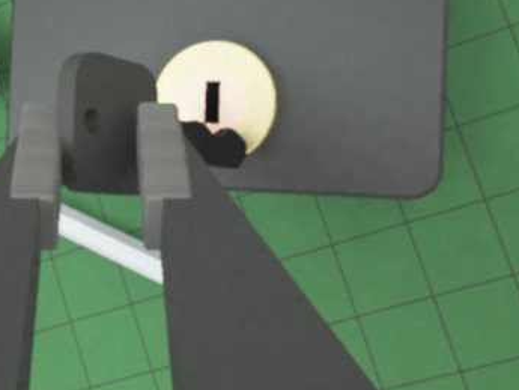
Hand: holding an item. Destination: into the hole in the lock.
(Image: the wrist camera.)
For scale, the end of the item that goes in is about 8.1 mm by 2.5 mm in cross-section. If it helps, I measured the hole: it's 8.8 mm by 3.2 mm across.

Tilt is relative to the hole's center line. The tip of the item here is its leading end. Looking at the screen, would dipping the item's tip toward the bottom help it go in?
No
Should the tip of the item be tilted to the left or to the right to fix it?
The tip should be tilted to the left.
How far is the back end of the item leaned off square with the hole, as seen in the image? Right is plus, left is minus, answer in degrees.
-20°
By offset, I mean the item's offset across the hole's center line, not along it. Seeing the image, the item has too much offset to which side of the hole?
The right
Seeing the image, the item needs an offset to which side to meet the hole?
The left
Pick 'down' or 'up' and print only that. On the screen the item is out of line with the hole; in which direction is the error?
down
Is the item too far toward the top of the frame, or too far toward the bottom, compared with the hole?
Too far toward the bottom
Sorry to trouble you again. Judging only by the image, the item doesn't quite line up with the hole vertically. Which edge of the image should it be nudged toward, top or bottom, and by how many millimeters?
Top, 9.7 mm
